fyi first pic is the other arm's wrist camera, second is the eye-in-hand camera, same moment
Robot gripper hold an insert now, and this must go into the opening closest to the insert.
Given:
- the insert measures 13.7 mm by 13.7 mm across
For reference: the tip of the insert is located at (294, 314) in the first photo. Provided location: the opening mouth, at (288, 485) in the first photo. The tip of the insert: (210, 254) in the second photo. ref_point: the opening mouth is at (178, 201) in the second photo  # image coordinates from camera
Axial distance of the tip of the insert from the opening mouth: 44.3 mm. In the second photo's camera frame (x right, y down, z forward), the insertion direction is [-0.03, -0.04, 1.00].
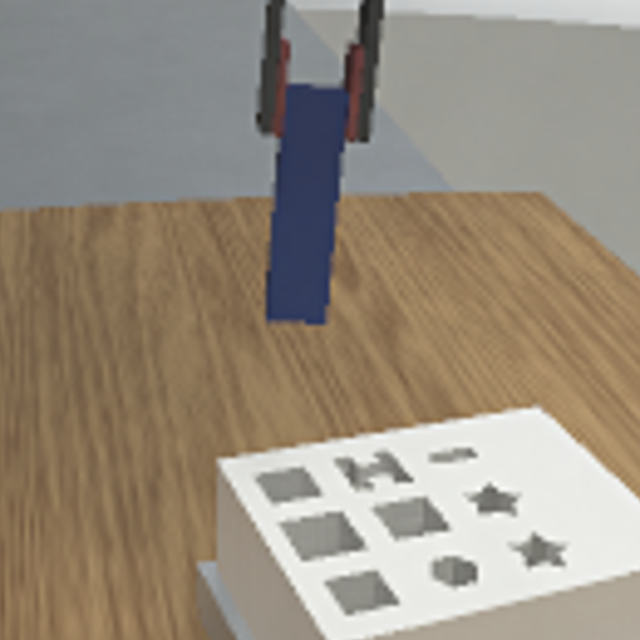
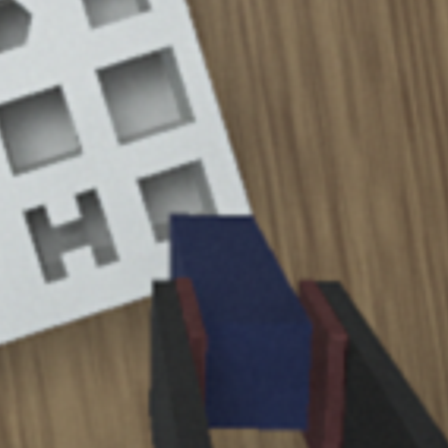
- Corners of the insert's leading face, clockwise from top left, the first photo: (264, 304), (321, 307), (326, 324), (266, 321)
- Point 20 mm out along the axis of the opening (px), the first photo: (291, 414)
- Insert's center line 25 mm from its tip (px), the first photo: (304, 209)
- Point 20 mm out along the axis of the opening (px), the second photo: (191, 211)
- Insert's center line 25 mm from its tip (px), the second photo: (227, 302)
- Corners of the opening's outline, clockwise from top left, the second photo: (135, 179), (201, 158), (221, 223), (156, 244)
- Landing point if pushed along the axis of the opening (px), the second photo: (177, 223)
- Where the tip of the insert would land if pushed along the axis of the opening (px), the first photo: (287, 475)
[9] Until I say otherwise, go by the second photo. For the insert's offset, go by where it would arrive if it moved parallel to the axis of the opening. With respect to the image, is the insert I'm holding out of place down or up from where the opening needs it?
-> down
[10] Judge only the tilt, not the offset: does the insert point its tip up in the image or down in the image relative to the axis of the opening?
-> Up
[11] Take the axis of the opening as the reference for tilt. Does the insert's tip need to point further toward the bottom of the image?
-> Yes
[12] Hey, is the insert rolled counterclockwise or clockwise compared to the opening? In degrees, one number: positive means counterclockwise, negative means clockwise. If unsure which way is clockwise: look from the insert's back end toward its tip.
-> -18
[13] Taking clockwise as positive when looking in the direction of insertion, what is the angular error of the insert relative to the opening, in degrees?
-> 18°
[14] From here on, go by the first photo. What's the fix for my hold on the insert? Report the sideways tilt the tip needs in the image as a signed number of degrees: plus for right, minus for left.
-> 2°
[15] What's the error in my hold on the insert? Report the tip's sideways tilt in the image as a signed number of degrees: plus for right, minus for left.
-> -2°
